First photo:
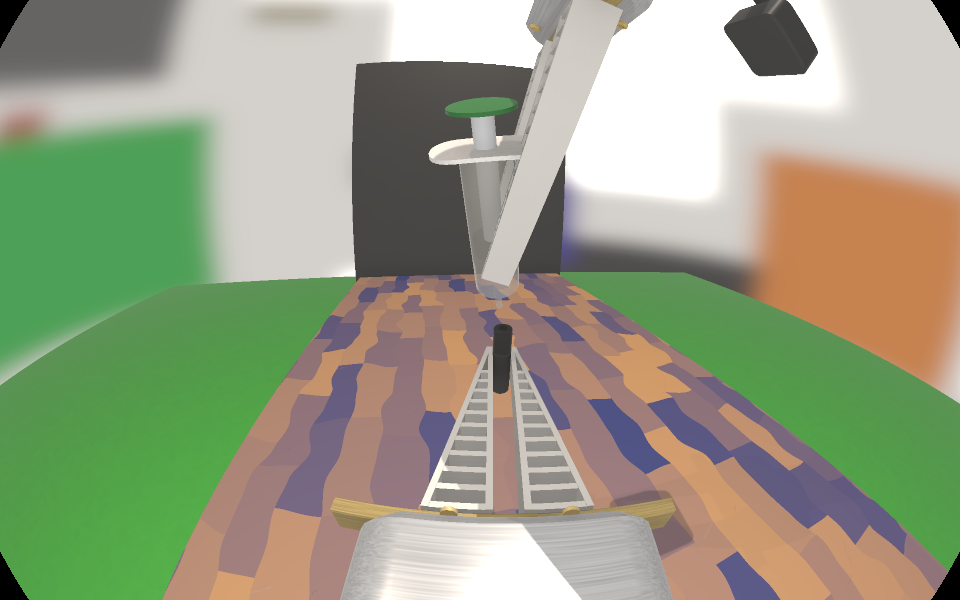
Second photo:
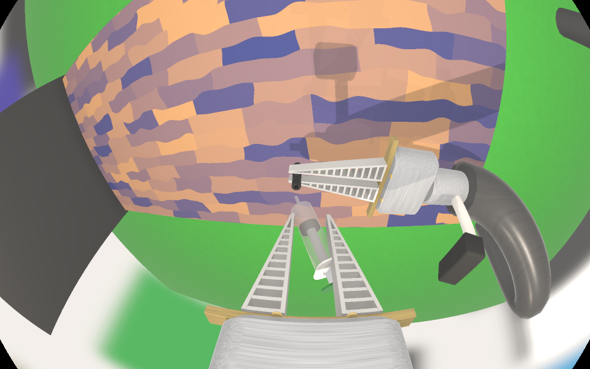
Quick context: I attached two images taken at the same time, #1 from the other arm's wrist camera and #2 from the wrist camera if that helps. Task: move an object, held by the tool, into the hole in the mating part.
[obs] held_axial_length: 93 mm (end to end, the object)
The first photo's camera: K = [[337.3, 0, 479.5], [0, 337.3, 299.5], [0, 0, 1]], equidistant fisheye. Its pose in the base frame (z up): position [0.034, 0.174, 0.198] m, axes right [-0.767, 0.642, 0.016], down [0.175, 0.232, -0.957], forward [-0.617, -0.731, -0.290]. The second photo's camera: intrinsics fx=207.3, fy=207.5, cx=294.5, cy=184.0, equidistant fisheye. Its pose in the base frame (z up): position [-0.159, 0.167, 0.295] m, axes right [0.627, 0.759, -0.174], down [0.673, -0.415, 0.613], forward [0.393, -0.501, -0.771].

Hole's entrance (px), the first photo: x=503, y=327
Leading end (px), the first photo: x=499, y=306
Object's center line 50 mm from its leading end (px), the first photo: x=491, y=216
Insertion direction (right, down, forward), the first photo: [-0.01, 0.91, 0.41]
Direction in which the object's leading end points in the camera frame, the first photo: [0.10, 0.70, 0.71]
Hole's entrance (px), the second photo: x=296, y=187
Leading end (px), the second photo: x=295, y=196
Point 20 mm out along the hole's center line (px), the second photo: x=295, y=200
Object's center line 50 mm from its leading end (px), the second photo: x=315, y=239
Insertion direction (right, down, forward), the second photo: [0.05, -0.63, 0.78]
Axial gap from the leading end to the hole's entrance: 11.8 mm
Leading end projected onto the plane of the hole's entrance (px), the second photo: x=296, y=188
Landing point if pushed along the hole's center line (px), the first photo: x=498, y=328
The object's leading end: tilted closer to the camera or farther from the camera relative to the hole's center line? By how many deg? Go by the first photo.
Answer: Farther, 21°
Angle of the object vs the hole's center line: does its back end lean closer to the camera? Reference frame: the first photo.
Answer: Yes
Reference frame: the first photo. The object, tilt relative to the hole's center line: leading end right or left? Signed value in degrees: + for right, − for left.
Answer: 4
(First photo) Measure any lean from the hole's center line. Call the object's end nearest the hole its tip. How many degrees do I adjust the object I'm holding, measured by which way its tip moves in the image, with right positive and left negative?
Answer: -4°
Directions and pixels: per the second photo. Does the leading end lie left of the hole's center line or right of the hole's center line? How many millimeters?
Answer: Right, 0.3 mm
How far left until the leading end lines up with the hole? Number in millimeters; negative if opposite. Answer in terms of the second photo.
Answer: 0.3
